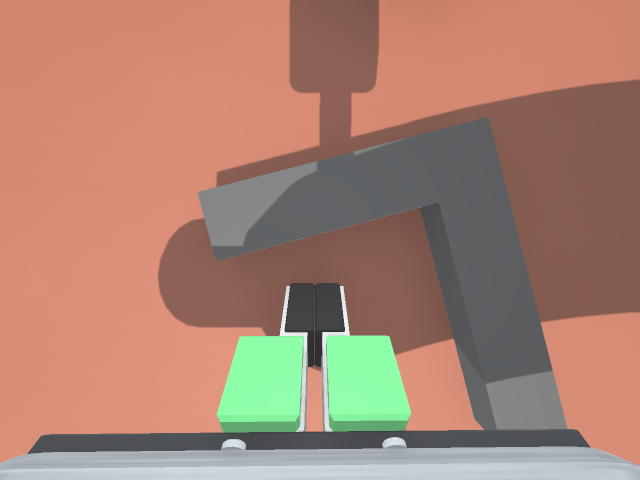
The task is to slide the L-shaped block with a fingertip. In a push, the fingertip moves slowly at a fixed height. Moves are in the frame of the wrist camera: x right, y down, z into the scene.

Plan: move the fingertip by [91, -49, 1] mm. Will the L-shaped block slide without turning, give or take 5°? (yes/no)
yes
